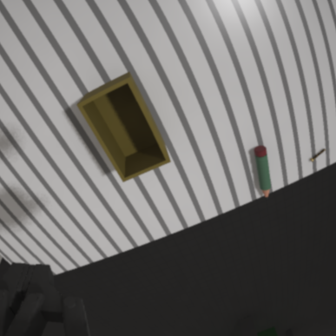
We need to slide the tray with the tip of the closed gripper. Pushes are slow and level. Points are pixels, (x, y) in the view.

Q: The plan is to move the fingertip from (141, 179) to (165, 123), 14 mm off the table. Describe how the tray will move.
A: It slides, and turns counterclockwise by about 25° (seen from above).
